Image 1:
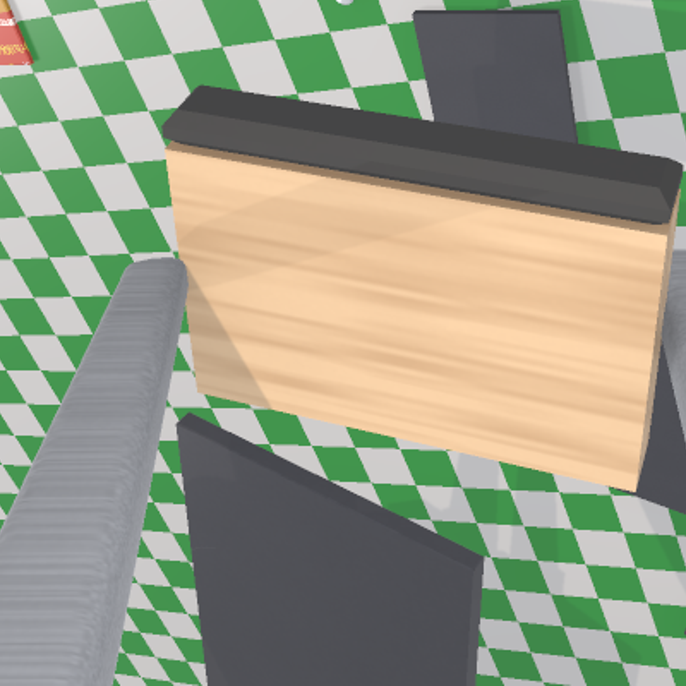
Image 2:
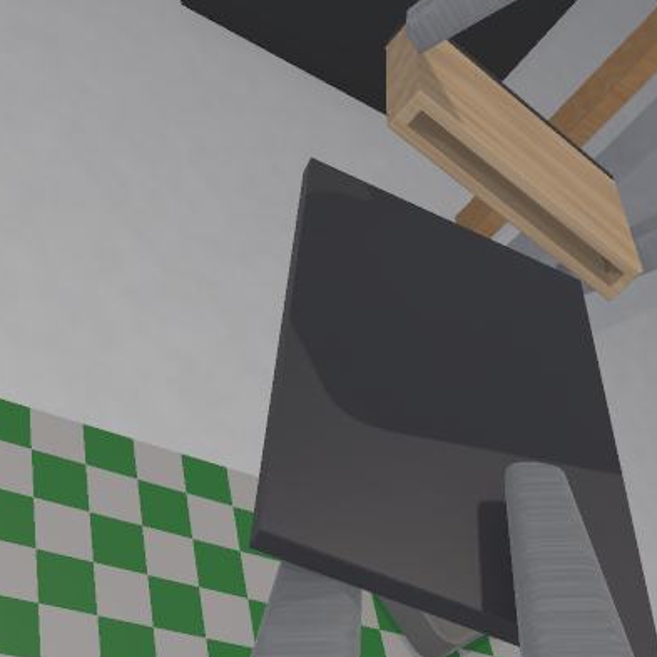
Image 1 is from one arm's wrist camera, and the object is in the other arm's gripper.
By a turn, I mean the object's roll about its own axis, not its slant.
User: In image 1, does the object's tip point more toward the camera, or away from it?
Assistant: toward

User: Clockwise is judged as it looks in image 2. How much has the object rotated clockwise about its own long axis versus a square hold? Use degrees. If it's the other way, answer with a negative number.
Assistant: 29

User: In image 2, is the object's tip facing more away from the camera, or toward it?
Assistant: away
